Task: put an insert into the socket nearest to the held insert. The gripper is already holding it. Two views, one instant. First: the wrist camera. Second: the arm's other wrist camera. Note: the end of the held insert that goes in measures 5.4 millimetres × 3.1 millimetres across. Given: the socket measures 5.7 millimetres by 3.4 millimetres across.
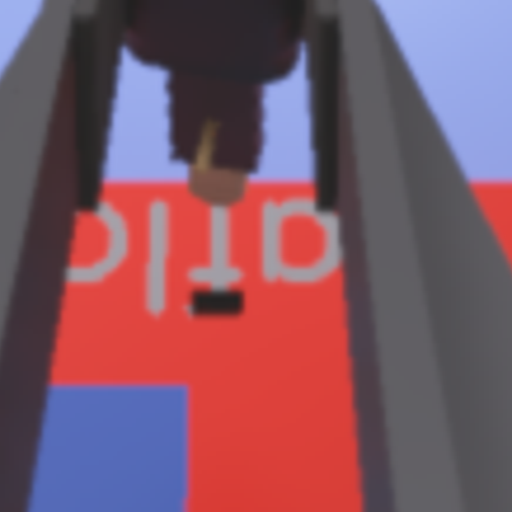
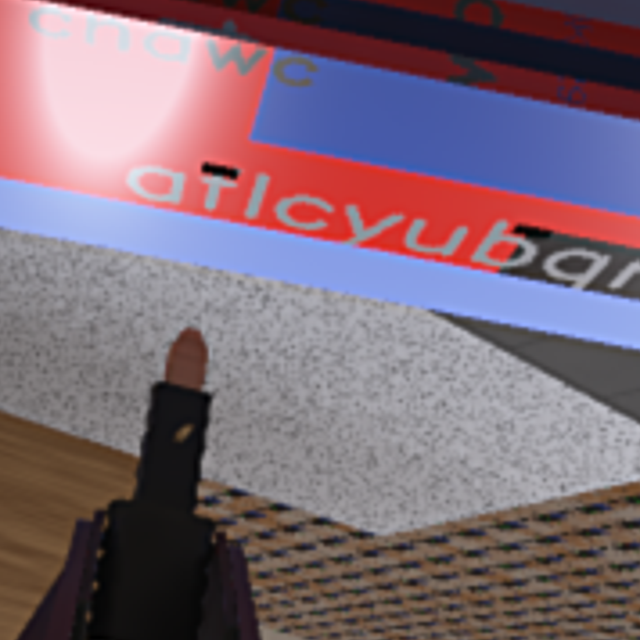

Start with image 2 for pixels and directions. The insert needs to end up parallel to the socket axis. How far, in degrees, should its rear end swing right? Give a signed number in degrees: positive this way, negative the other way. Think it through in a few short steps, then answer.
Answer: Tip at (192,329)
30 mm back along its center line: (159,531)
If it were straight, that would be at (158,532)
The difference has a component of 1.0 px right
At about 7.39 px/mm, that's 1.0 / 7.39 = 0.1 mm
Its rear end leans asin(0.1 / 30) = 0° that way
=> 0
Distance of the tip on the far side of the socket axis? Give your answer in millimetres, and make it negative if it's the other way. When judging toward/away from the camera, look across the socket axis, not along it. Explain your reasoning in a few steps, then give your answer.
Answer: Image 2: tip at (192,329), socket at (220,170)
Image 1: tip at (218,200), socket at (217,302)
Let g be the gap along the axis, d the offset away from image 2's camera, and s the offset to the right in image 2
s ≈ -0.2 mm
In image 2 it looks 22.0 mm out along the axis: 0.87 g + 0.5 d = 22.0
In image 1 it looks 9.5 mm out along the axis: 0.49 g + 0.87 d - 0.02 s = 9.5
Solving: g = 28.1 mm, d = -4.9 mm
=> -4.9
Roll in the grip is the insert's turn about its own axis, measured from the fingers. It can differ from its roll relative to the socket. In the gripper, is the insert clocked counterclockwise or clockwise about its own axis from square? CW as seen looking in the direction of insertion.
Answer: Clockwise
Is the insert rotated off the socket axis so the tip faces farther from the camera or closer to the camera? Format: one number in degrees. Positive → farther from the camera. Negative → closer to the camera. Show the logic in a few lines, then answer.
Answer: Tip at (192,329)
30 mm back along its center line: (159,531)
If it were straight, that would be at (158,532)
The difference has a component of 1.6 px closer to the camera
At about 1.82 px/mm, that's 1.6 / 1.82 = 0.9 mm
Its rear end leans asin(0.9 / 30) = 2° that way, so its tip points farther from the camera
=> 2
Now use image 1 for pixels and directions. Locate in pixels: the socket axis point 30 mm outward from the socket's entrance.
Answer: (214,147)
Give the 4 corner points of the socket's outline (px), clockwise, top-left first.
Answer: (190,287), (243,287), (243,316), (190,316)
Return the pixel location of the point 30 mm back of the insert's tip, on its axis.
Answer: (214,20)
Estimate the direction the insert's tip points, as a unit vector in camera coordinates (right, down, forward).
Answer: [0.00, 0.63, 0.78]
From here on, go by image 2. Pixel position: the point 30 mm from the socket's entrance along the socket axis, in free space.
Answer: (189,354)
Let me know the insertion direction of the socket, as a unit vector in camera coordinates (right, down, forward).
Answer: [0.16, -0.95, 0.25]
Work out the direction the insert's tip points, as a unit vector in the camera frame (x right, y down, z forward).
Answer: [0.15, -0.95, 0.28]
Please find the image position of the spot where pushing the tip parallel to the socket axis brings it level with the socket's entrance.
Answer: (221,153)
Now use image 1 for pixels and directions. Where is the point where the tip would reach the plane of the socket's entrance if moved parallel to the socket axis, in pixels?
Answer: (220,343)
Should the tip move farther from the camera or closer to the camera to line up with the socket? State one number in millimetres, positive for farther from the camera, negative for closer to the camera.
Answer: 4.9
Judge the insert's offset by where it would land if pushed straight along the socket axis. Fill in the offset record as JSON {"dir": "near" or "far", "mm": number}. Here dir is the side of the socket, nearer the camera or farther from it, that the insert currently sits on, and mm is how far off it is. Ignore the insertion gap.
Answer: {"dir": "near", "mm": 4.9}
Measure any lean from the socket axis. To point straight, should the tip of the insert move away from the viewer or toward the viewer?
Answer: toward
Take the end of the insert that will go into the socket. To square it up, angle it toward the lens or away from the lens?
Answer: Toward the lens
